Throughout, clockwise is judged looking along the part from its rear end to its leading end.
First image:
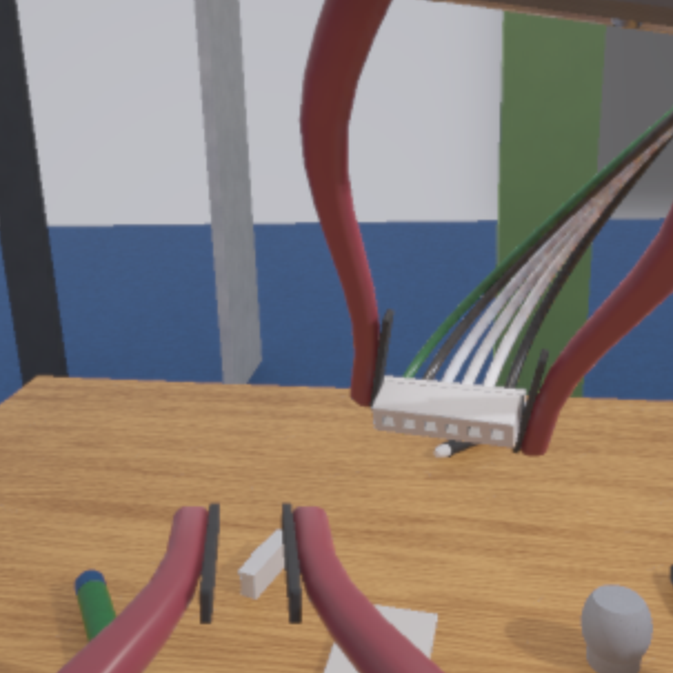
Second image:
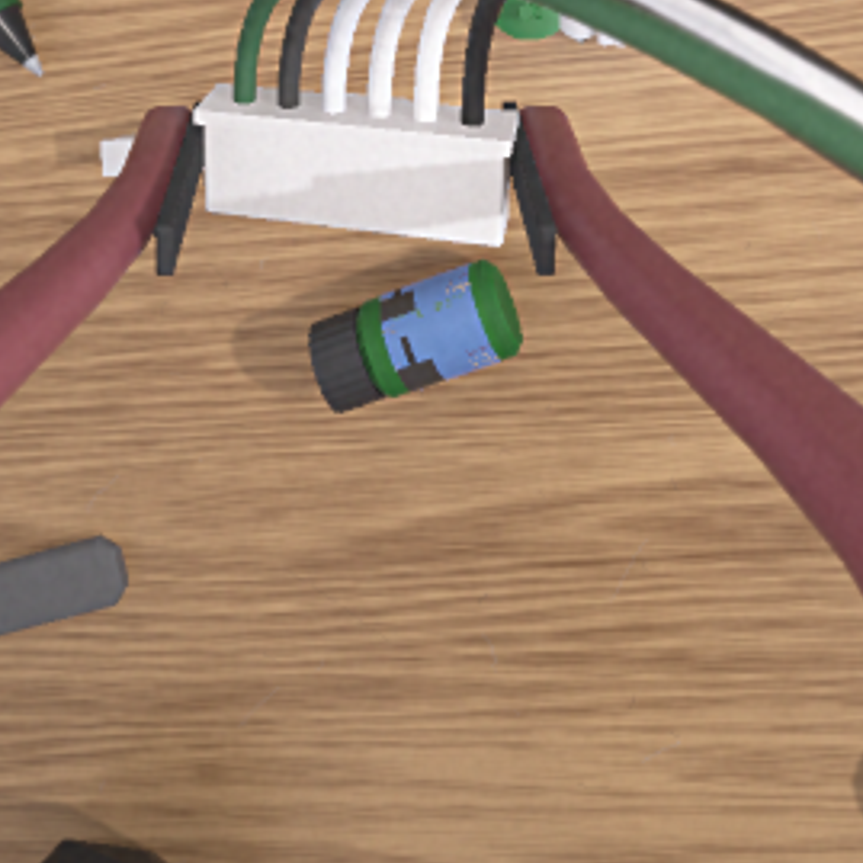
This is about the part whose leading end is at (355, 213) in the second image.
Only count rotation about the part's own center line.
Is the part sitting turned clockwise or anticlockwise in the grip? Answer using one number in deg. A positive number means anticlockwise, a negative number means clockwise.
-13
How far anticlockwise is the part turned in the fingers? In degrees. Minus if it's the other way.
-13
